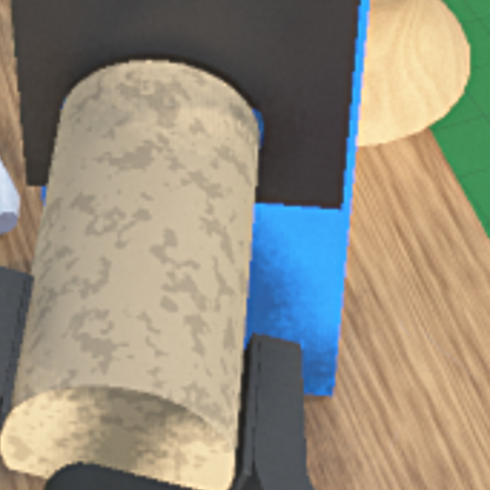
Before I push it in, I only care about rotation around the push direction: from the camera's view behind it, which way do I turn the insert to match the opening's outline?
Counterclockwise
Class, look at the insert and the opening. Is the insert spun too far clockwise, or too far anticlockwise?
clockwise
